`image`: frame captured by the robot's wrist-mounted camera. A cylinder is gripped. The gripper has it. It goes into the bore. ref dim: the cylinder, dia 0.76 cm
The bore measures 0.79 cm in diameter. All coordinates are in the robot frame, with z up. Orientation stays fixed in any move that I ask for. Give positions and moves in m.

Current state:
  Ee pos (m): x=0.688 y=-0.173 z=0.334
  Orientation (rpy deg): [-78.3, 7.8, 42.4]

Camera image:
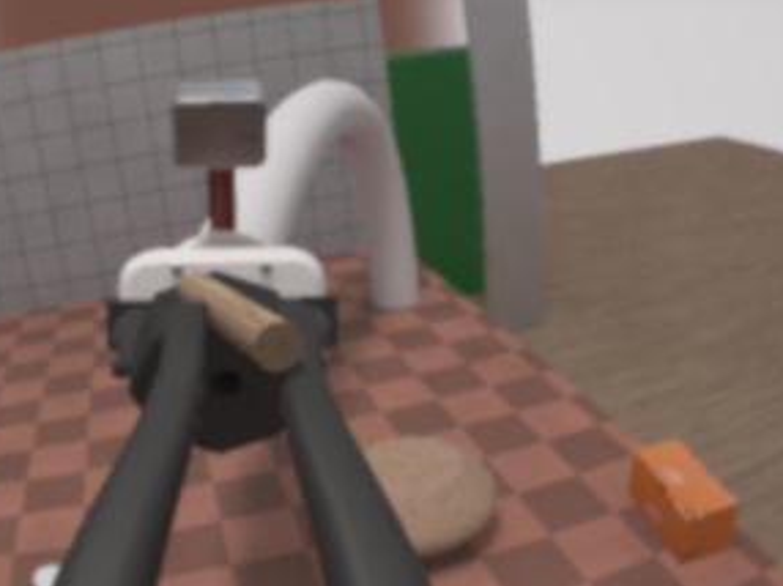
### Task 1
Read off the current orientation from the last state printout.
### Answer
[-78.3, 7.8, 42.4]

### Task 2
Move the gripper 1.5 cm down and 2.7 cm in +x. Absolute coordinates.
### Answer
x=0.715 y=-0.173 z=0.319
